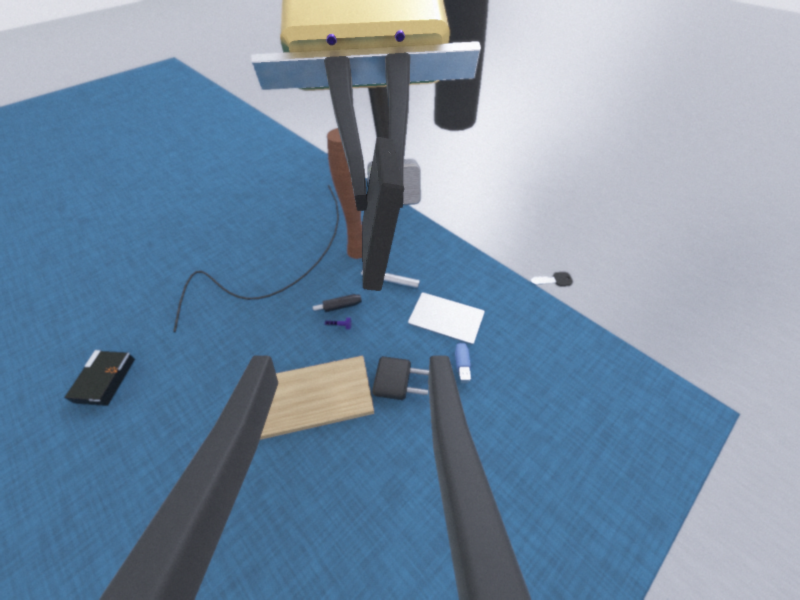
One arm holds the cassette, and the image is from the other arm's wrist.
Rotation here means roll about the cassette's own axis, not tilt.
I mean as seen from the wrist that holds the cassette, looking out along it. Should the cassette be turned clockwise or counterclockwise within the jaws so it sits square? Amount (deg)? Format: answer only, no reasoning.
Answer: 14.2° clockwise
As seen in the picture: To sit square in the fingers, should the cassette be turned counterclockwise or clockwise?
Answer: counterclockwise
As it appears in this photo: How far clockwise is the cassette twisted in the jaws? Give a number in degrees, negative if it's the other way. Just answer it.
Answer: 14.2
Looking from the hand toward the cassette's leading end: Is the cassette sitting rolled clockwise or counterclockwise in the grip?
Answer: counterclockwise
